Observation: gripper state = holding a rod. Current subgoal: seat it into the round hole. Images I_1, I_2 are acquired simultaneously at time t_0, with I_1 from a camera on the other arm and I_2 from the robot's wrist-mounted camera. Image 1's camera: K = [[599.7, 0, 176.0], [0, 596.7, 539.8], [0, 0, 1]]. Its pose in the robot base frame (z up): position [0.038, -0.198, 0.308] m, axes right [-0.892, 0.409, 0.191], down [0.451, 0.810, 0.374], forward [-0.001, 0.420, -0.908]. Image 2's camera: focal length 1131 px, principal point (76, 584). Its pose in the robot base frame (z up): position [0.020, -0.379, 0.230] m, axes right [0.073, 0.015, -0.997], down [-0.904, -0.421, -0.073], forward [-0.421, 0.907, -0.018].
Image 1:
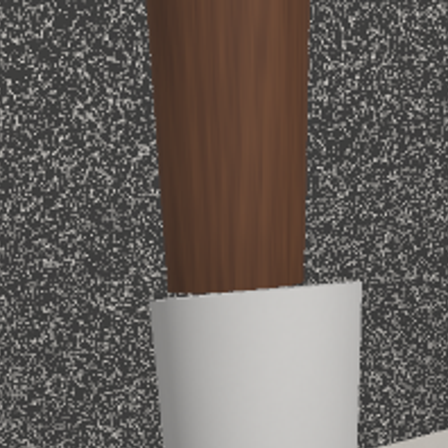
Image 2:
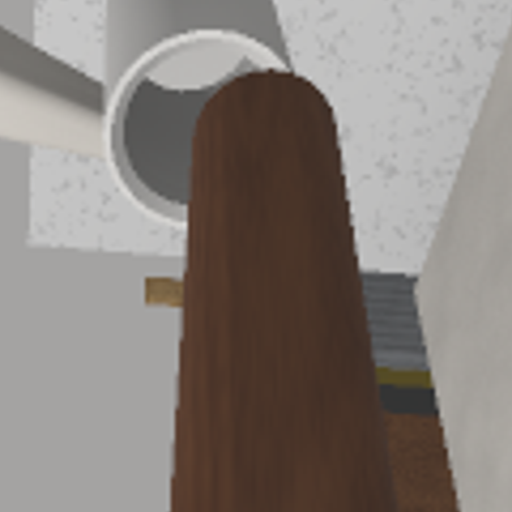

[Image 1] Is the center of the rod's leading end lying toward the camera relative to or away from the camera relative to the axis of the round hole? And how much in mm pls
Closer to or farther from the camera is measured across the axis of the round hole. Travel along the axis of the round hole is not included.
away, 9.2 mm

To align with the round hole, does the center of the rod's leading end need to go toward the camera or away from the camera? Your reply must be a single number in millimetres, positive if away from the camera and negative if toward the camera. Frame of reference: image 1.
-9.2

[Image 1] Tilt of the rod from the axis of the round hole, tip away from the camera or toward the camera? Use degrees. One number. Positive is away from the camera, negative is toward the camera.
4
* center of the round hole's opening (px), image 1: (252, 291)
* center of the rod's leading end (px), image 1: (235, 285)
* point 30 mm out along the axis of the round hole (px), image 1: (244, 51)
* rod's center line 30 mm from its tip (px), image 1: (228, 63)
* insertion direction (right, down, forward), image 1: [0.09, 0.92, 0.38]
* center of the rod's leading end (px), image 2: (264, 143)
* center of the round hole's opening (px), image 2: (203, 136)
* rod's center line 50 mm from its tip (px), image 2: (271, 306)
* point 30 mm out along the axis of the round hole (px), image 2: (215, 225)
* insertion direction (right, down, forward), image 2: [0.02, -0.70, 0.71]
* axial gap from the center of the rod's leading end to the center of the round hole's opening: 1.0 mm
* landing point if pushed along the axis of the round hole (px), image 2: (263, 140)
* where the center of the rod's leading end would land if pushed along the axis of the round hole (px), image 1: (235, 292)
